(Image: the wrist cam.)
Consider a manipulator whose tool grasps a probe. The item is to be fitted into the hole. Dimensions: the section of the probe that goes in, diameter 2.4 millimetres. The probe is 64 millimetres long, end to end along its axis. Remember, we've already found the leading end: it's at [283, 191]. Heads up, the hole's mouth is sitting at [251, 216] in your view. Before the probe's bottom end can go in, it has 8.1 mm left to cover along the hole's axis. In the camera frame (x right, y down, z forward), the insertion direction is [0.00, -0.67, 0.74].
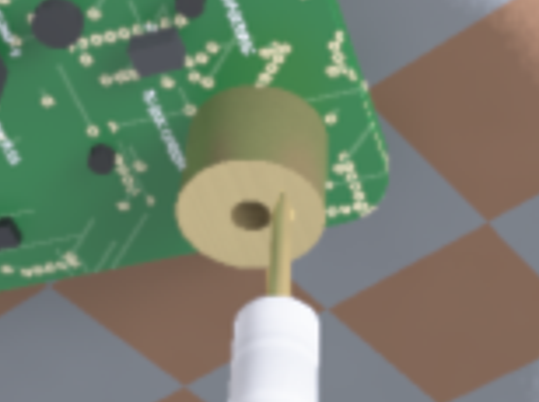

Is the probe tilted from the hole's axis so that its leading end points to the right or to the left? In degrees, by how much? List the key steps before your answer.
Leading end at [283, 191]
20 mm back along its center line: [277, 315]
If it were straight, that would be at [275, 320]
The difference has a component of 1.5 px to the right
At about 9.68 px/mm, that's 1.5 / 9.68 = 0.2 mm
Its back end leans asin(0.2 / 20) = 1° that way, so its leading end points to the left
Answer: left, 1°
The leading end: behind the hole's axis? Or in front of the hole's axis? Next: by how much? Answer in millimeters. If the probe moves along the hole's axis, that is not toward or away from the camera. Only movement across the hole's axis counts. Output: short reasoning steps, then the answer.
Leading end at [283, 191], hole at [251, 216]
Gap along the axis ≈ 8.1 mm
Pushed straight in, it lands at [286, 146]
Its miss has a component of 71.9 px toward the viewer
Scale that way ≈ 6.11 px/mm
Offset = 71.9 / 6.11 = 11.8 mm
Answer: in front, 11.8 mm
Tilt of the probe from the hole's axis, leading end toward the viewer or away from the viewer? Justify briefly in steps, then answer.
Leading end at [283, 191]
20 mm back along its center line: [277, 315]
If it were straight, that would be at [275, 320]
The difference has a component of 5.6 px toward the viewer
At about 6.56 px/mm, that's 5.6 / 6.56 = 0.9 mm
Its back end leans asin(0.9 / 20) = 3° that way, so its leading end points away from the viewer
Answer: away
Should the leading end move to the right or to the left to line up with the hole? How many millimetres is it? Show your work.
Leading end at [283, 191], hole at [251, 216]
Gap along the axis ≈ 8.1 mm
Pushed straight in, it lands at [286, 146]
Its miss has a component of 30.1 px to the right
Scale that way ≈ 8.21 px/mm
Offset = 30.1 / 8.21 = 3.7 mm
Answer: left, 3.7 mm
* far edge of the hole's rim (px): [250, 230]
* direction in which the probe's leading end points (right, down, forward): [-0.01, -0.64, 0.77]
